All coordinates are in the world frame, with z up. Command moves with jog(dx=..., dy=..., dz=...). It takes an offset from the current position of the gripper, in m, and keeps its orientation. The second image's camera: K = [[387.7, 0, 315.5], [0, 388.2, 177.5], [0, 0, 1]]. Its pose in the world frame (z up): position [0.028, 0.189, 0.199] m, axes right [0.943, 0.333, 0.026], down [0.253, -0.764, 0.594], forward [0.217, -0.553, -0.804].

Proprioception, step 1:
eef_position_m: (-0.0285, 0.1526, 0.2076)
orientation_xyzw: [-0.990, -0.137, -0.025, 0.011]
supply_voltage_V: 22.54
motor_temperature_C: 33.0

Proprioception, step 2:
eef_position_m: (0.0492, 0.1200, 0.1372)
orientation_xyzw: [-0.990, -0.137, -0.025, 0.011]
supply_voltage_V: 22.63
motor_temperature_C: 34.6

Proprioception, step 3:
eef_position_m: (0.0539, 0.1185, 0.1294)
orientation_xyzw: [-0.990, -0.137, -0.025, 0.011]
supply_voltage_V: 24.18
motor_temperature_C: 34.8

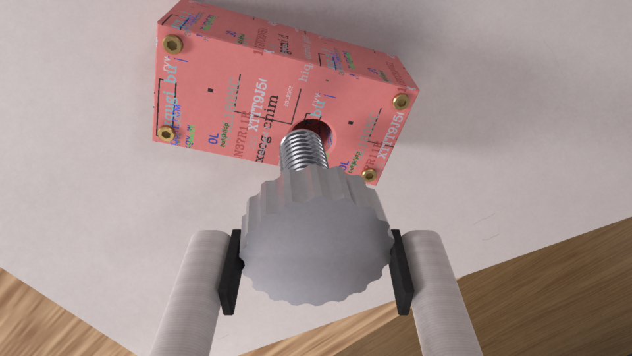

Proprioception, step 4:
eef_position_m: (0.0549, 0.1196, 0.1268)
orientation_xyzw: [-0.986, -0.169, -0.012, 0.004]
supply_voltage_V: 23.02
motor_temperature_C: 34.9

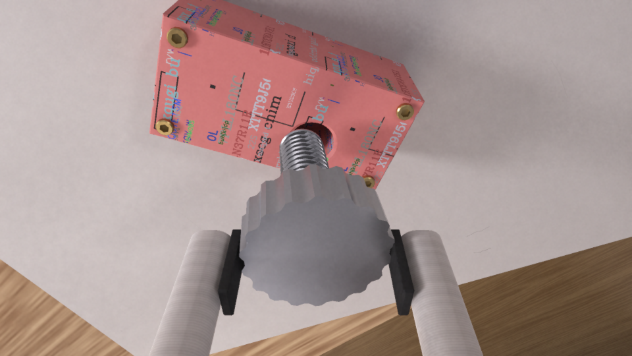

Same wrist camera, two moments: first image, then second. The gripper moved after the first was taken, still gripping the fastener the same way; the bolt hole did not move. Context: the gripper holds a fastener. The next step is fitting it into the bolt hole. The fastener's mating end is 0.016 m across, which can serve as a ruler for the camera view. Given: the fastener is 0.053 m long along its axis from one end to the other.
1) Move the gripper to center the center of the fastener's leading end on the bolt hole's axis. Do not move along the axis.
jog(dx=0.0052, dy=-0.0030, dz=0.0000)
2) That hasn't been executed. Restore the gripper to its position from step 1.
jog(dx=-0.0834, dy=0.0330, dz=0.0808)
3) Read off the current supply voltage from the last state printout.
23.02 V
